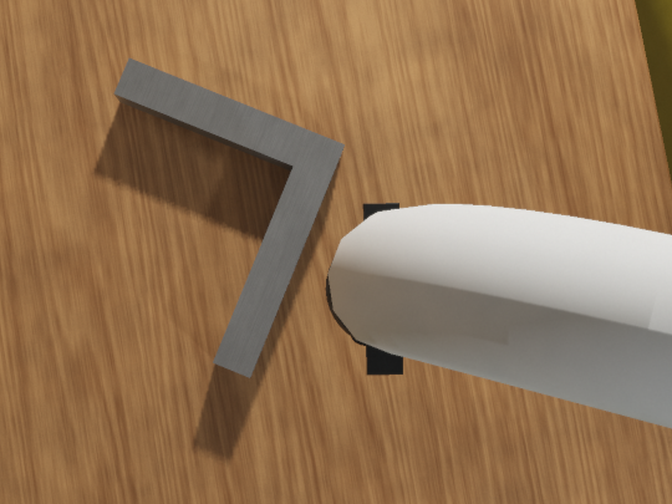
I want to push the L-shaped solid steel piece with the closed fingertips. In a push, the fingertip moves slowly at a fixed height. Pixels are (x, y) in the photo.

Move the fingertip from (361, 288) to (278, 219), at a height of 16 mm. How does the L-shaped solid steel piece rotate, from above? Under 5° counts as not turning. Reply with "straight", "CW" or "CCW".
straight

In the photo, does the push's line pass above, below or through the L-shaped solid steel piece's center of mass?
Through it

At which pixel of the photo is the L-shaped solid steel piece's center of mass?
(249, 193)

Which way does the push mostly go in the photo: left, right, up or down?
left
